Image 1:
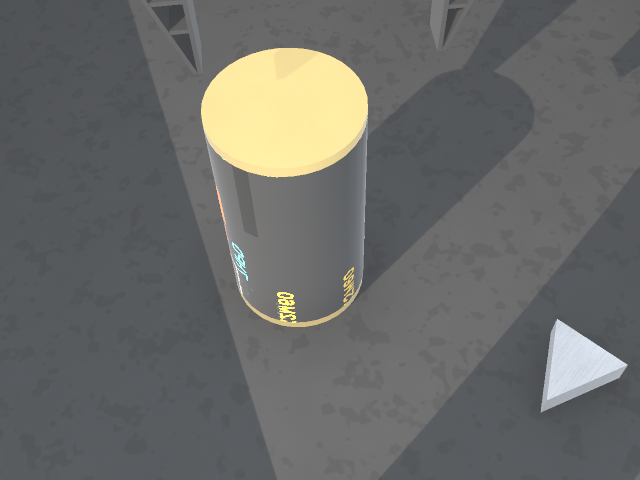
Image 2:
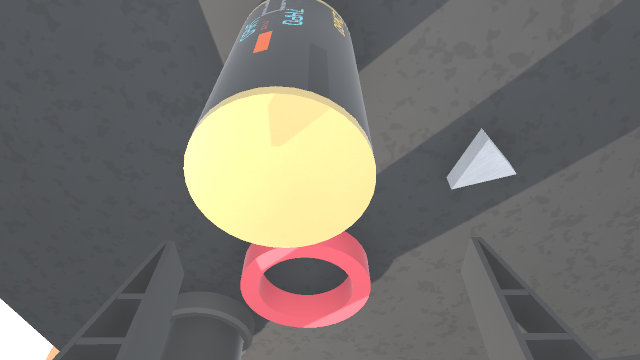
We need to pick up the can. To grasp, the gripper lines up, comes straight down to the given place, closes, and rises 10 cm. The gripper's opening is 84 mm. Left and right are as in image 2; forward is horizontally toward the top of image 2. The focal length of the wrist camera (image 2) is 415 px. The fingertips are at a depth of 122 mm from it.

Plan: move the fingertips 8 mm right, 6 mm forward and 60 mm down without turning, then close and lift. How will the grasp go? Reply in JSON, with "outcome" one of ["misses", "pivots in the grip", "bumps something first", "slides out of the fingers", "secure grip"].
{"outcome": "bumps something first"}
